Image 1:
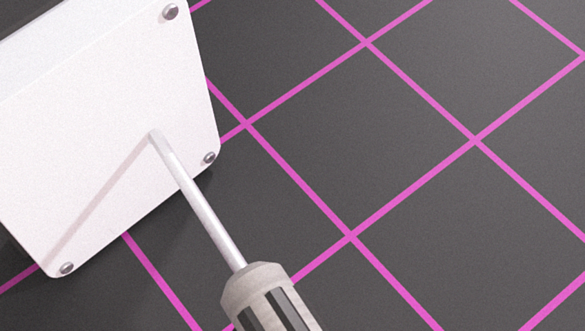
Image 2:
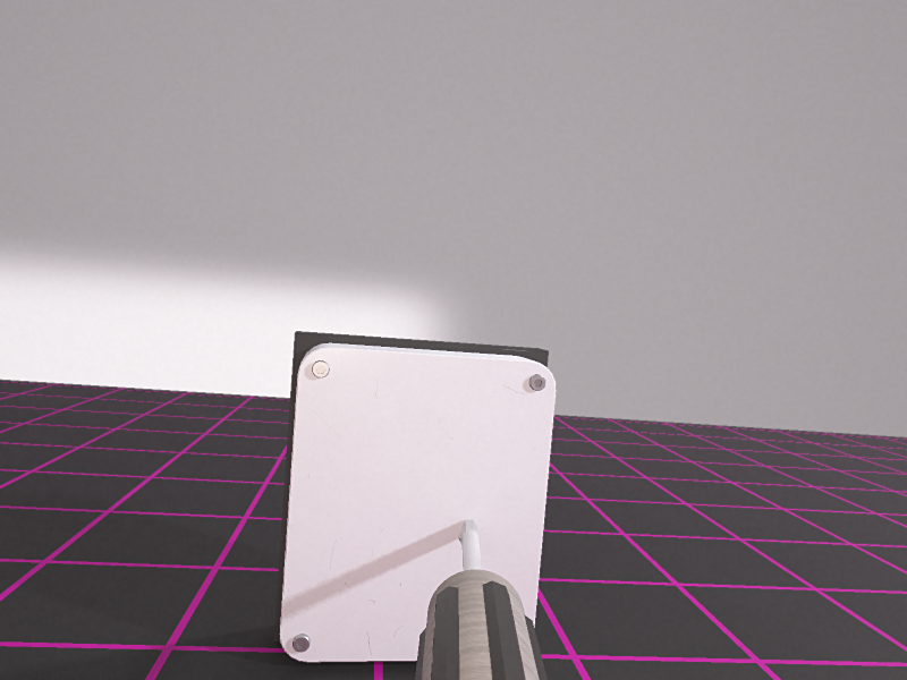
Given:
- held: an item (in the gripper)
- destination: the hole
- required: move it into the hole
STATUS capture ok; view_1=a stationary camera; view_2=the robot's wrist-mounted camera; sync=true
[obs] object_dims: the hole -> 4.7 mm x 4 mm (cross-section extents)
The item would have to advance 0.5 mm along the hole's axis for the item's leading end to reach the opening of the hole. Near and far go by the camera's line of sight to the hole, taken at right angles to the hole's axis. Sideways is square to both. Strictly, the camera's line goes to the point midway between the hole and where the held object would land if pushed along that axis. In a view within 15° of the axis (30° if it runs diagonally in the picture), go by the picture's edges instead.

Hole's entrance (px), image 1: [153, 138]
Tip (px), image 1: [153, 132]
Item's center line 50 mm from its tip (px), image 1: [242, 272]
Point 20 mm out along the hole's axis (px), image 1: [197, 183]
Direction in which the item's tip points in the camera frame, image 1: [-0.53, -0.72, 0.45]
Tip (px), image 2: [469, 526]
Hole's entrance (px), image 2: [466, 537]
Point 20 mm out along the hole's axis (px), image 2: [483, 566]
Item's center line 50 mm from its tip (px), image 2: [475, 607]
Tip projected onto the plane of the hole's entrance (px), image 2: [469, 525]
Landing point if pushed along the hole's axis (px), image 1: [152, 131]
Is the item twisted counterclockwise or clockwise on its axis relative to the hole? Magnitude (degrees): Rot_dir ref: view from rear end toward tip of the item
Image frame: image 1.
Counterclockwise, 4.6°
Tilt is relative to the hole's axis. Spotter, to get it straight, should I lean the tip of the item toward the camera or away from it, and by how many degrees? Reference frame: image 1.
Toward the camera, 3.1°
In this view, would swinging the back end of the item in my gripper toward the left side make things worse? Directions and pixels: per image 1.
Yes
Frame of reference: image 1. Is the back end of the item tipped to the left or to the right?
left
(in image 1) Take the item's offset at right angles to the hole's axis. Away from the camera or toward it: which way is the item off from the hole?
toward
